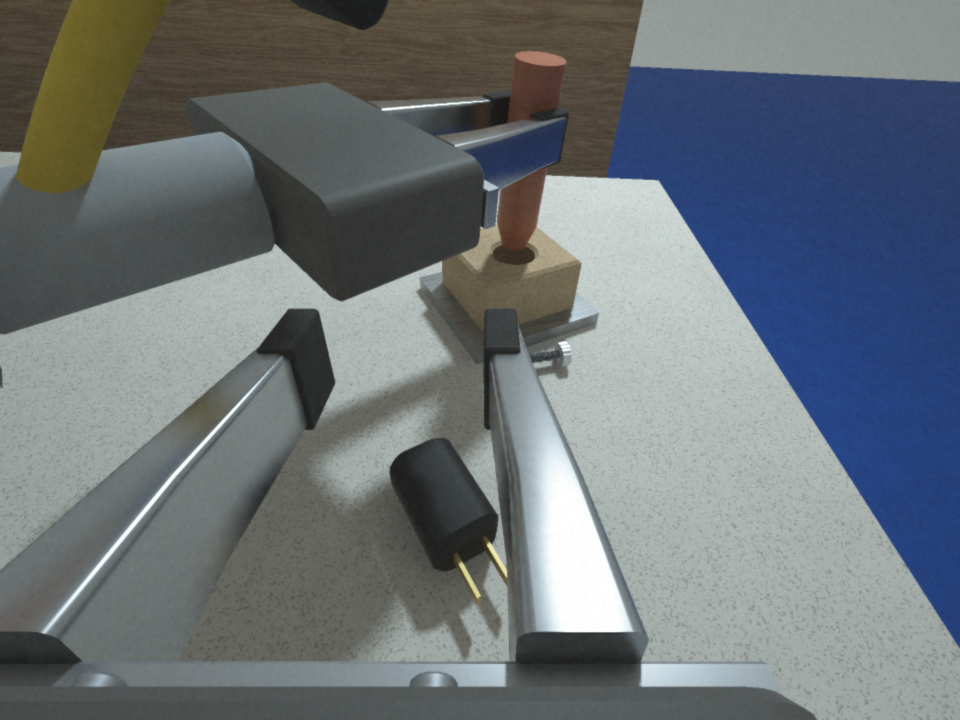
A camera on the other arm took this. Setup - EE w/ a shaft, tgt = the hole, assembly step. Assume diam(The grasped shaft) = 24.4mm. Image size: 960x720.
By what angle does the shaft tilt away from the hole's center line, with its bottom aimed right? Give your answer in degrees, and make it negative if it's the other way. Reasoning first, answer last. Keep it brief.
Bottom at (513, 244)
50 mm back along its center line: (525, 164)
If it were straight, that would be at (520, 162)
The difference has a component of 5.1 px right
At about 1.83 px/mm, that's 5.1 / 1.83 = 2.8 mm
Its rear end leans asin(2.8 / 50) = 3° that way, so its bottom points left
=> -3

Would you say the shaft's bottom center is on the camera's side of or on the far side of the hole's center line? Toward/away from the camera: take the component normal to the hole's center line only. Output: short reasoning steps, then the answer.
Bottom at (513, 244), hole at (513, 251)
Gap along the axis ≈ 2.5 mm
Pushed straight in, it lands at (513, 247)
Its miss has a component of 4.1 px away from the camera
Scale that way ≈ 0.81 px/mm
Offset = 4.1 / 0.81 = 5.1 mm
=> Far side

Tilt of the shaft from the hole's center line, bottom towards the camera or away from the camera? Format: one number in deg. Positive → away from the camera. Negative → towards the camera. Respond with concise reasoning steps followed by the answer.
If it were straight, the shaft would be seen about 61° from end-on
It's seen about 58° from end-on
Its rear end leans 61 - 58 = 3° towards the camera, so its bottom points away from the camera
=> 3

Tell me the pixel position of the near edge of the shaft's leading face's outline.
(513, 250)

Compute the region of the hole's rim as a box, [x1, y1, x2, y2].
[492, 241, 535, 263]

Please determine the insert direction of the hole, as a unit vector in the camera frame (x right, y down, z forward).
[-0.04, 0.74, 0.68]

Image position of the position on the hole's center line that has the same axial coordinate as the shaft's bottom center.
(514, 248)

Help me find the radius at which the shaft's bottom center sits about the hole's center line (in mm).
5.1
